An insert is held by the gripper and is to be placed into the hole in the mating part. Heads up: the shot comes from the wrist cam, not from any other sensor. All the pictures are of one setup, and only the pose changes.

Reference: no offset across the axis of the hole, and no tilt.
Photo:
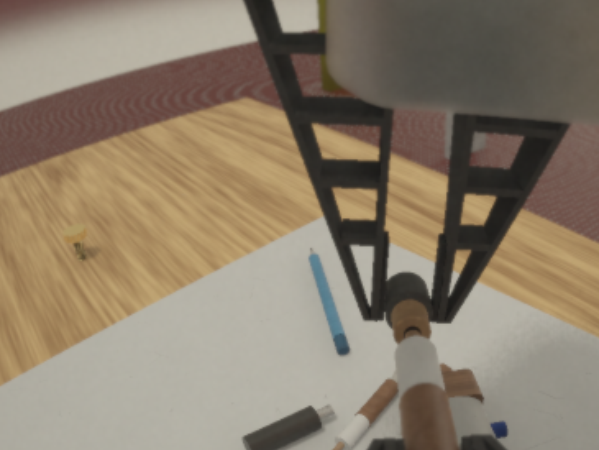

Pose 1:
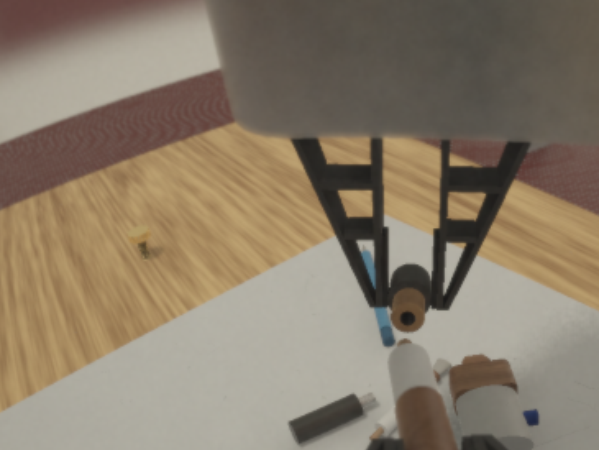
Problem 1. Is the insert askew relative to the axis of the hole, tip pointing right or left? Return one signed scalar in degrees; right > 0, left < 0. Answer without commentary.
-8

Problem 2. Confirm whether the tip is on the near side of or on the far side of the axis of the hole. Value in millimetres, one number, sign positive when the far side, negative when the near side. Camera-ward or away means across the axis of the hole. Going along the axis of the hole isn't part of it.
-1.7
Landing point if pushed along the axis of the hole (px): (407, 312)

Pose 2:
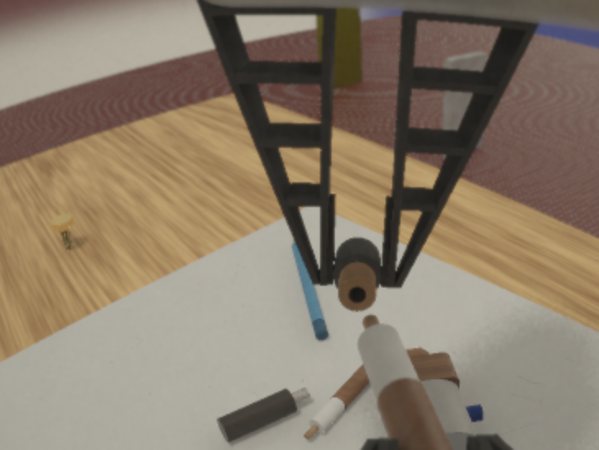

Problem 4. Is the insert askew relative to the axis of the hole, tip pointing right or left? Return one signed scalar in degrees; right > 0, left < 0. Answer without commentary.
-12

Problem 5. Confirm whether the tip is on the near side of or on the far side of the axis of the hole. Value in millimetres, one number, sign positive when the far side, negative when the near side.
3.7

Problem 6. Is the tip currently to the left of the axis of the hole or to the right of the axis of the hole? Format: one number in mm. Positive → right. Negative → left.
2.7
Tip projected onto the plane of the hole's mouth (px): (369, 310)
